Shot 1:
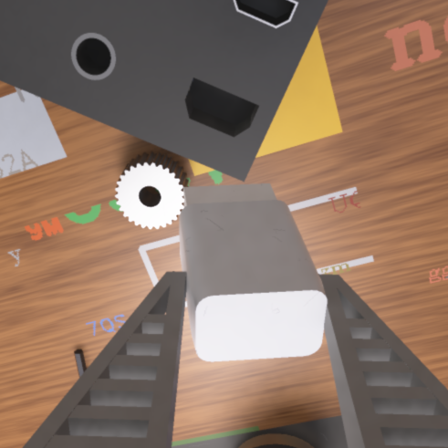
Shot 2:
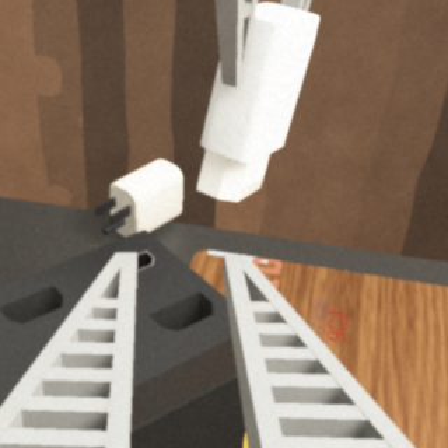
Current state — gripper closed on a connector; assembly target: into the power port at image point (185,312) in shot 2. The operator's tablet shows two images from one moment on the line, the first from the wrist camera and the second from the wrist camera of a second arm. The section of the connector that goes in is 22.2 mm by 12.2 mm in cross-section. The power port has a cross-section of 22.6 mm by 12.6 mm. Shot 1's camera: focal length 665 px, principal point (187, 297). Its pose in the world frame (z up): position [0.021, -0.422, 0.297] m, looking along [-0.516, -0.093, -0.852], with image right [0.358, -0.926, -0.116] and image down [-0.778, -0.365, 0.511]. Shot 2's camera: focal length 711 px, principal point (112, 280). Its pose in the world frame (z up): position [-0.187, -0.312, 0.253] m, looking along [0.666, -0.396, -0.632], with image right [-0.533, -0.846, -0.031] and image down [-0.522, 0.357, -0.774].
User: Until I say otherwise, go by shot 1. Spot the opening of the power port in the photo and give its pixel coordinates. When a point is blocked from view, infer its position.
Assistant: (219, 110)

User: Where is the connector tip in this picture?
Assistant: (226, 206)

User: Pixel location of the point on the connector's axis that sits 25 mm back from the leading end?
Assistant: (240, 256)

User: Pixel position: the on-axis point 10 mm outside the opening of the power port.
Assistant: (216, 118)

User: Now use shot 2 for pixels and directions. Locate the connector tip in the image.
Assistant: (231, 187)

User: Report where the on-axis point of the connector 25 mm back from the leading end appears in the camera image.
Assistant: (252, 109)

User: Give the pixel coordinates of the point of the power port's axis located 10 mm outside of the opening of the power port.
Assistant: (186, 291)

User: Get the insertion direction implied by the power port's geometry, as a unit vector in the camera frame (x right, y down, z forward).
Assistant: [0.03, 0.77, 0.63]

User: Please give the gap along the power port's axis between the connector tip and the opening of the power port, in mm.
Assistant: 52.2

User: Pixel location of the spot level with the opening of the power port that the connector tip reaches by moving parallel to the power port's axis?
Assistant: (220, 314)

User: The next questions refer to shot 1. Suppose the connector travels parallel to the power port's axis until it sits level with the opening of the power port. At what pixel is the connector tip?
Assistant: (236, 143)

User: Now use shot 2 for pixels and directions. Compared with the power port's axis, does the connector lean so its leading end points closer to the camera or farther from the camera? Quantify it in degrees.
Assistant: 8° closer

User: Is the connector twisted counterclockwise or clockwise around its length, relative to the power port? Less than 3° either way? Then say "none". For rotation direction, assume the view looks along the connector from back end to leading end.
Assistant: Counterclockwise

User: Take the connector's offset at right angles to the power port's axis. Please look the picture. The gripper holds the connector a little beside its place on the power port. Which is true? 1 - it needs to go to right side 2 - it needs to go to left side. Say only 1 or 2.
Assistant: 2

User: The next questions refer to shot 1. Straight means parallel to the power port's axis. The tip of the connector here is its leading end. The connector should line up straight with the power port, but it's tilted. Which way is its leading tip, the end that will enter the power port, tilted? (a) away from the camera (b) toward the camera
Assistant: b
